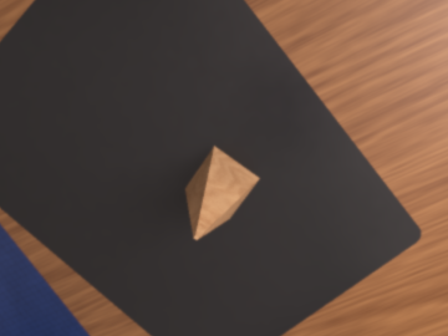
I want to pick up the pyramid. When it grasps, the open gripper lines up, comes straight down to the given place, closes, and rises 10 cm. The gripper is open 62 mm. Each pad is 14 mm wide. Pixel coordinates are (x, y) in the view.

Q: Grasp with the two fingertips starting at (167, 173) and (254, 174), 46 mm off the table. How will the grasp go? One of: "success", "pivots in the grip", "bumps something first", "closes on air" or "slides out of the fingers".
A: slides out of the fingers
